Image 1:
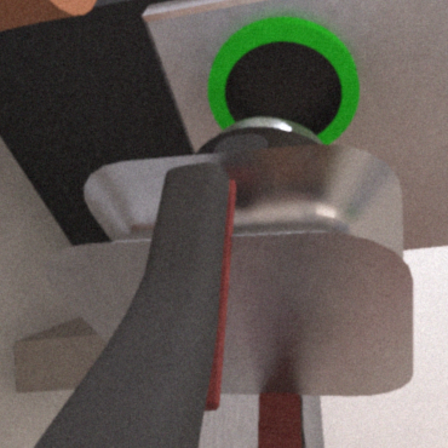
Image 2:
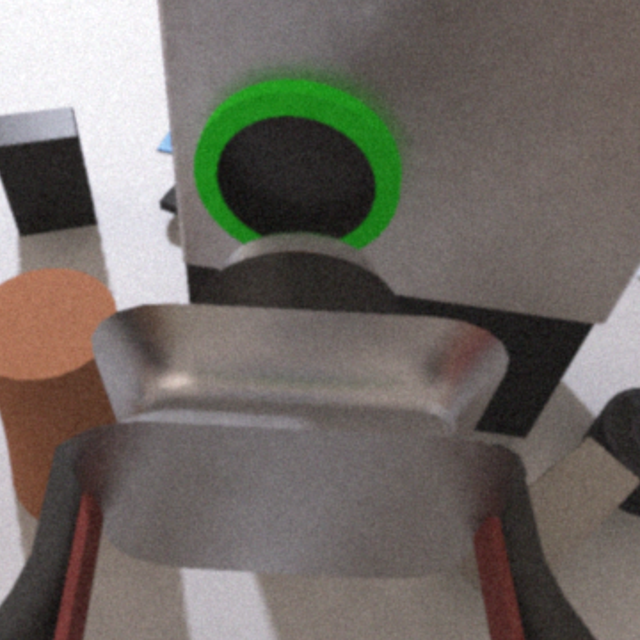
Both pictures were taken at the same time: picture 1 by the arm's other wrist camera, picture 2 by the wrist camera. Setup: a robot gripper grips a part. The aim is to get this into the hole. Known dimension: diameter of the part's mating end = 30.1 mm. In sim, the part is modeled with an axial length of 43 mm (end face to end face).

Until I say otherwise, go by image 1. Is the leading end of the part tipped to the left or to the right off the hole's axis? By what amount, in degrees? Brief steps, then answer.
Leading end at [269, 162]
30 mm back along its center line: [255, 270]
If it were straight, that would be at [263, 258]
The difference has a component of 7.6 px to the left
At about 5.16 px/mm, that's 7.6 / 5.16 = 1.5 mm
Its rear end leans asin(1.5 / 30) = 3° that way, so its leading end points to the right
Answer: 3° right

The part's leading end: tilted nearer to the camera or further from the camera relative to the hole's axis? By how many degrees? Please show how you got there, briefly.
If it were straight, the part would be seen about 38° from end-on
It's seen about 46° from end-on
Its rear end leans 46 - 38 = 8° further from the camera, so its leading end points nearer to the camera
Answer: 8° nearer

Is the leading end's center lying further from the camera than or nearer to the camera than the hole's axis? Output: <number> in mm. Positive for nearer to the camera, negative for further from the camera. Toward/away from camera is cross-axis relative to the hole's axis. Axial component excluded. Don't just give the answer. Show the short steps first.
Image 1: leading end at [269, 162], hole at [283, 96]
Image 2: leading end at [298, 286], hole at [295, 186]
Let g be the gap along the axis, d the offset away from image 1's camera, and s the offset to the right in image 1
s ≈ -2.5 mm
In image 1 it looks 15.8 mm out along the axis: 0.49 g + 0.87 d + 0.02 s = 15.8
In image 2 it looks 17.0 mm out along the axis: 0.63 g + 0.08 d - 0.77 s = 17.0
Solving: g = 23.3 mm, d = 5.1 mm
Answer: -5.1
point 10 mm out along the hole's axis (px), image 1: [282, 116]
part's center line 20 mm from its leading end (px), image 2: [294, 381]
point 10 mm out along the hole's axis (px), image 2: [287, 219]
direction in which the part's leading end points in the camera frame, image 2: [0.04, -0.82, 0.57]
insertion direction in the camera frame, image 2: [0.16, -0.76, 0.63]
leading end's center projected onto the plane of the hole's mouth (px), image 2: [315, 203]
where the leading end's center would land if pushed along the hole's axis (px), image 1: [273, 112]

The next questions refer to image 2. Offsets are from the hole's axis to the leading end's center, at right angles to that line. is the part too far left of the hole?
no

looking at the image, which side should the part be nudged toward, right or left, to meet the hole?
left
